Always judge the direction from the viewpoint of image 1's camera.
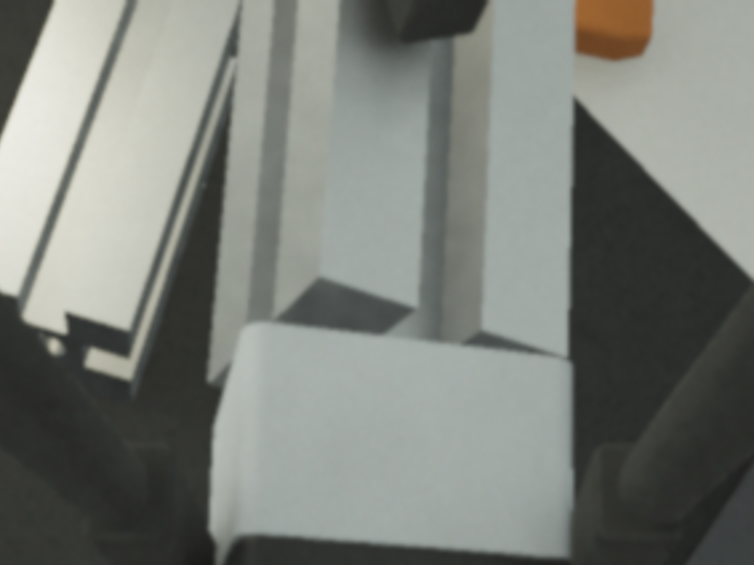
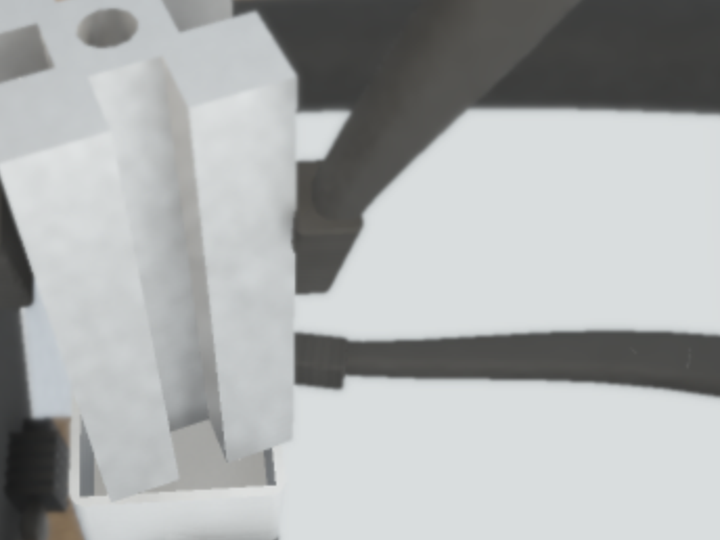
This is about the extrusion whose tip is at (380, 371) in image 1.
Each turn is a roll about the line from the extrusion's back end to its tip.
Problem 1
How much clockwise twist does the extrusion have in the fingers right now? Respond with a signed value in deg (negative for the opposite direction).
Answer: +15.8
